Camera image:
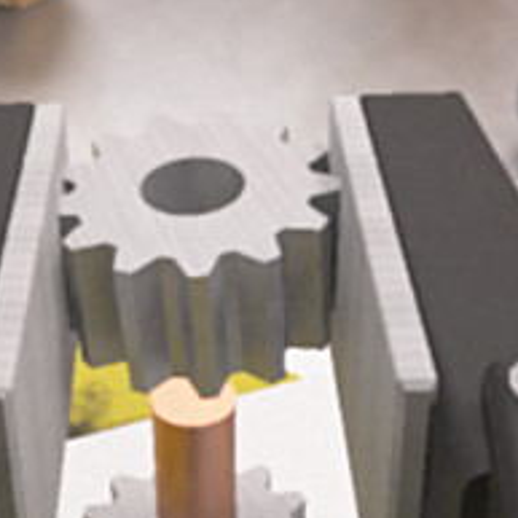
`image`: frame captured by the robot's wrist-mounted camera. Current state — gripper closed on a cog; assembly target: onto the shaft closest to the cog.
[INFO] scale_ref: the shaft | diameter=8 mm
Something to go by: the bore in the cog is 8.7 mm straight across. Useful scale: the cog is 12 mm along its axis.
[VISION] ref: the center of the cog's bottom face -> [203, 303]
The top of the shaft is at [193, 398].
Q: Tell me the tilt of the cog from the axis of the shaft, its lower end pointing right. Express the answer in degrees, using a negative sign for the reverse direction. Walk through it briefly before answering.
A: Lower end at [203, 303]
10 mm back along its center line: [194, 208]
If it were straight, that would be at [201, 203]
The difference has a component of 6.7 px left
At about 12.1 px/mm, that's 6.7 / 12.1 = 0.6 mm
Its top leans asin(0.6 / 10) = 3° that way, so its lower end points right
Answer: 3

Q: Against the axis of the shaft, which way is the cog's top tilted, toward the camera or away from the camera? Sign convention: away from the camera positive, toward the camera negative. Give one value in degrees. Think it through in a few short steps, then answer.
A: If it were straight, the cog would be seen about 56° from end-on
It's seen about 51° from end-on
Its top leans 56 - 51 = 5° toward the camera, so its lower end points away from the camera
Answer: -5

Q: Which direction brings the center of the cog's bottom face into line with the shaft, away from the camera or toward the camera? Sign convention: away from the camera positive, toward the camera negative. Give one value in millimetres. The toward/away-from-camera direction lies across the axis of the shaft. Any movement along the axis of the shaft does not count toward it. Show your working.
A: Lower end at [203, 303], shaft at [193, 398]
Gap along the axis ≈ 12.5 mm
Pushed straight on, it lands at [205, 417]
Its miss has a component of 19.3 px toward the camera
Scale that way ≈ 6.8 px/mm
Offset = 19.3 / 6.8 = 2.8 mm
Answer: 2.8
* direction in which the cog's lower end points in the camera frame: [0.08, 0.82, 0.57]
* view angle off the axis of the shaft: 52°
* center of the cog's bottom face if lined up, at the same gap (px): [190, 285]
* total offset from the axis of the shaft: 3.1 mm
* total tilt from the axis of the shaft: 6°
